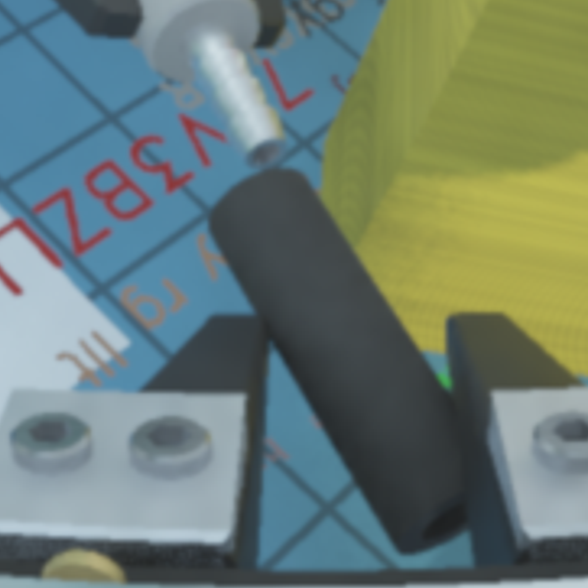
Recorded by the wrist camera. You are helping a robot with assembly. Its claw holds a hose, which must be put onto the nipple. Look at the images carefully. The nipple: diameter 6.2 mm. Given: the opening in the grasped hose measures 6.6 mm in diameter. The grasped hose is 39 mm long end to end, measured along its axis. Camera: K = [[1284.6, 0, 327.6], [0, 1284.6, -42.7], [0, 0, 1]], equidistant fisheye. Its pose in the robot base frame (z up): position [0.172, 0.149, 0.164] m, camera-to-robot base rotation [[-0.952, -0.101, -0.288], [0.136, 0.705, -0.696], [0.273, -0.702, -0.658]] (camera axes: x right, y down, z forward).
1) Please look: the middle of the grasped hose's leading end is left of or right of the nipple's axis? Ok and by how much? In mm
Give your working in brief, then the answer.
Leading end at (257, 205), nipple at (266, 153)
Gap along the axis ≈ 5.8 mm
Pushed straight on, it lands at (236, 164)
Its miss has a component of 31.4 px left
Scale that way ≈ 9.53 px/mm
Offset = 31.4 / 9.53 = 3.3 mm
So: 3.3 mm left
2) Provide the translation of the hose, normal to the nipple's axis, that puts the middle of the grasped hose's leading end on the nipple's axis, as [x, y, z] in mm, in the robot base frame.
[-3.2, -1.0, 0.8]
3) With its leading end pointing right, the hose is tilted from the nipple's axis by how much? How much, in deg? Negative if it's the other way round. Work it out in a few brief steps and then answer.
Leading end at (257, 205)
30 mm back along its center line: (404, 441)
If it were straight, that would be at (387, 448)
The difference has a component of 17.6 px right
At about 11.17 px/mm, that's 17.6 / 11.17 = 1.6 mm
Its rear end leans asin(1.6 / 30) = 3° that way, so its leading end points left
So: -3
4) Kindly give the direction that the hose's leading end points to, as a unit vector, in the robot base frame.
[0.32, -0.94, -0.13]
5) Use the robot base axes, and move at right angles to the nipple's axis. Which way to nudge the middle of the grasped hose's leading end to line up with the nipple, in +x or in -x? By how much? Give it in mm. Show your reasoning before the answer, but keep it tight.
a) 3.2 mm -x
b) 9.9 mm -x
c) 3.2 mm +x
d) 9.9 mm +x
Move right ≈ 3.3 mm, along [-0.83, -0.29, 0.48]
Move away from the camera ≈ 0.9 mm, along [-0.49, -0.03, -0.87]
x: 3.3 × -0.83 + 0.9 × -0.49 = -3.2 mm
So: a
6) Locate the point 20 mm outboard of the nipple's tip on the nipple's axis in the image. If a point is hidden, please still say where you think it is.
(347, 301)
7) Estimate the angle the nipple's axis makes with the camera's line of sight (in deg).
54
